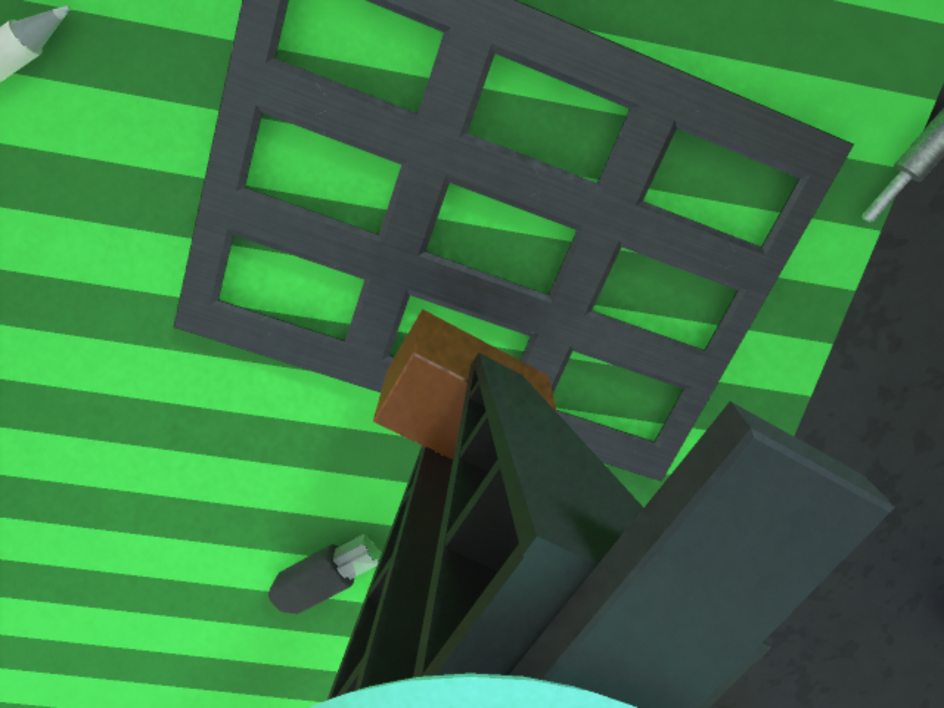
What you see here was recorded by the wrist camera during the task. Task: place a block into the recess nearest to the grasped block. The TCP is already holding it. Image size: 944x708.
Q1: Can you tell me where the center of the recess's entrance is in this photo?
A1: (459, 347)
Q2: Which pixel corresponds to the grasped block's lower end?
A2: (467, 372)
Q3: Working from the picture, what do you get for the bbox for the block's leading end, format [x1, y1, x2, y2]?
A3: [389, 310, 545, 429]
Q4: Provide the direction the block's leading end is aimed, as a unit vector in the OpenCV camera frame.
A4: [0.00, -0.41, 0.91]
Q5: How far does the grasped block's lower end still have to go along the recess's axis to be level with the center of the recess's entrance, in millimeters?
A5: 30.9 mm
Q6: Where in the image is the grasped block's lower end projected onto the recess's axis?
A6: (460, 386)
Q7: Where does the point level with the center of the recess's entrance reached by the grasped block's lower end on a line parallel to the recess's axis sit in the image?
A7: (466, 334)
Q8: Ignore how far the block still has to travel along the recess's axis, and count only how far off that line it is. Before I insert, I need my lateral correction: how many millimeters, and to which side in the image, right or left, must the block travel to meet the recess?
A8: 2.5 mm, left
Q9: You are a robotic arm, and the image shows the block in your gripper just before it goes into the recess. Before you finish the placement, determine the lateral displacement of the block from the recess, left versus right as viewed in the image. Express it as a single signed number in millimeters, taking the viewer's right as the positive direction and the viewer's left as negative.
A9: +2.5 mm
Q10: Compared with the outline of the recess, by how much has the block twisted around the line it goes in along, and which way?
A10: Clockwise, 9°.
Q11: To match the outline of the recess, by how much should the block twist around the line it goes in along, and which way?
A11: Anticlockwise, 9°.
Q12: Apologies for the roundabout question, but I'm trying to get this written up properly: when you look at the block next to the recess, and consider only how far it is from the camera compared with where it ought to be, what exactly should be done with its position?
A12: Move it farther from the camera
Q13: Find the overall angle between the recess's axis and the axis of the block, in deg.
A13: 2
